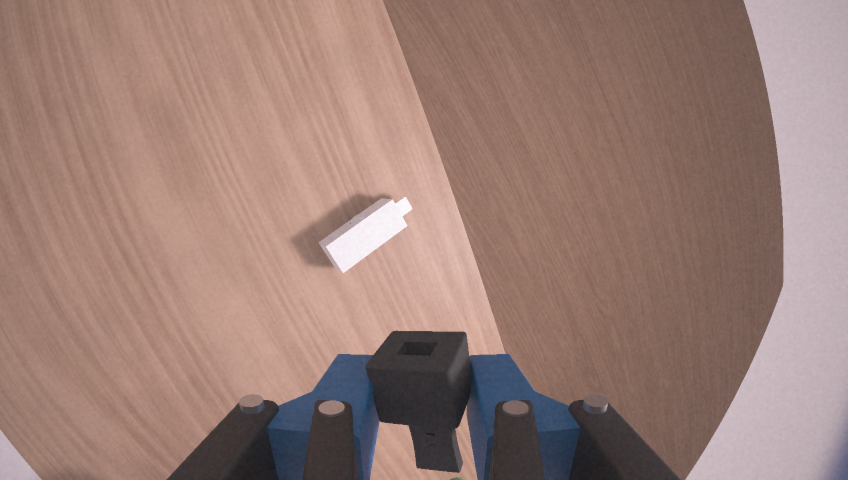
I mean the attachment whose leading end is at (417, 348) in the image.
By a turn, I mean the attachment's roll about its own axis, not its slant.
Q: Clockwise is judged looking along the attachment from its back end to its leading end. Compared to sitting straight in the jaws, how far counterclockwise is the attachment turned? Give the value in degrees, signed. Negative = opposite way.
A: 18
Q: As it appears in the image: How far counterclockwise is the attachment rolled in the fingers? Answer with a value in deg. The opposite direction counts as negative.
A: -18
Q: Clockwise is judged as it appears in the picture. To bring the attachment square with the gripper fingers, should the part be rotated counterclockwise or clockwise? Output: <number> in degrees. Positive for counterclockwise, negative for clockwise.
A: 18
